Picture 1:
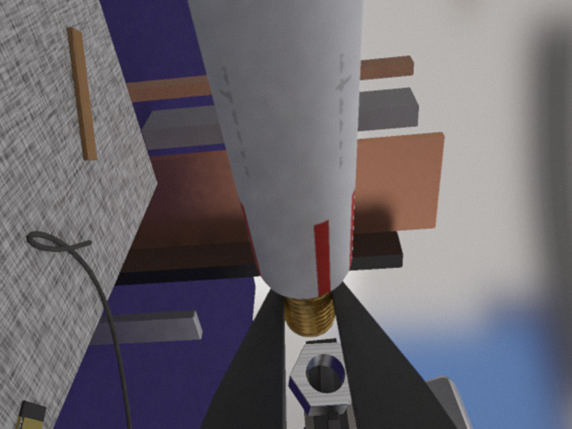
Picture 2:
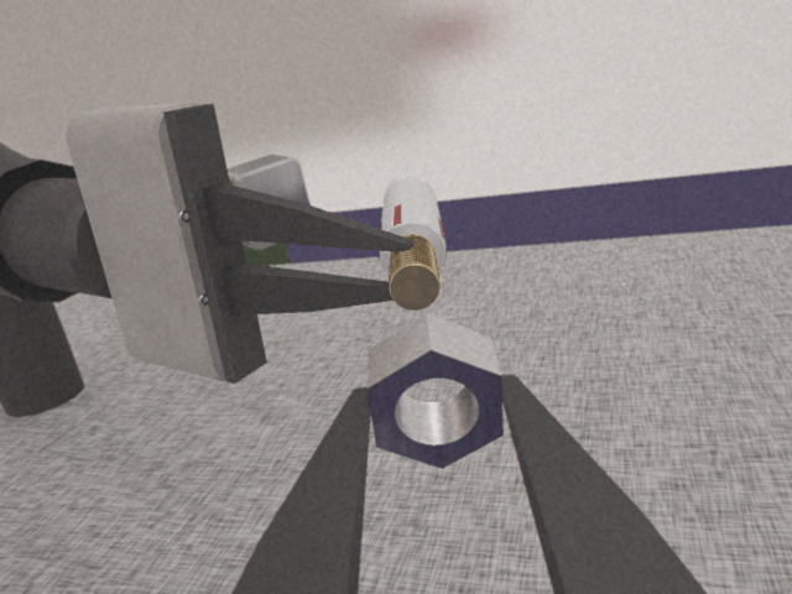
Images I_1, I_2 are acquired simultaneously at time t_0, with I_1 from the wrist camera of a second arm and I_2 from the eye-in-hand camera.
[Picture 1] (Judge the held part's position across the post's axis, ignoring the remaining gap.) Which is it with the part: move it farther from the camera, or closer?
Move it closer to the camera, 3 mm.

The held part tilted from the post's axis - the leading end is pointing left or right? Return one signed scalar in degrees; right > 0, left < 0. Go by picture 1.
+8

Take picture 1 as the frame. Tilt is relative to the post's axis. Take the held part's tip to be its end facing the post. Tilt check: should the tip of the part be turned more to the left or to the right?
left

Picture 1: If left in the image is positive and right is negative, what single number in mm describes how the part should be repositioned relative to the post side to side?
+4 mm

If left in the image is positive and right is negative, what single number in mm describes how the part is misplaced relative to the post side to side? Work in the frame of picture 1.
-4 mm
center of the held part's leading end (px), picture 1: (325, 373)
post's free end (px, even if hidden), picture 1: (309, 314)
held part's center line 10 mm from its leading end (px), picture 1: (322, 381)
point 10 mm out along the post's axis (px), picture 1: (311, 327)
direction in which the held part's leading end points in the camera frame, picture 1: [0.05, -0.60, -0.80]
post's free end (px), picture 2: (414, 287)
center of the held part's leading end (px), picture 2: (432, 372)
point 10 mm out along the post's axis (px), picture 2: (415, 300)
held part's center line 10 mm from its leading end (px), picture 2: (435, 401)
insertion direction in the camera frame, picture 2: [0.01, -0.37, 0.93]
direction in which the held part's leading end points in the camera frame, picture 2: [-0.02, -0.48, 0.87]
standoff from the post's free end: 6.2 cm
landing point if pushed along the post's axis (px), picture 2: (423, 274)
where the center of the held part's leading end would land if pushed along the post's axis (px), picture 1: (321, 303)

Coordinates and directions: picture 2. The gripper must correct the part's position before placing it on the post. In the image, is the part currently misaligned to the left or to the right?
To the right

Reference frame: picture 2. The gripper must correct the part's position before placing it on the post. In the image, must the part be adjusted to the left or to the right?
To the left
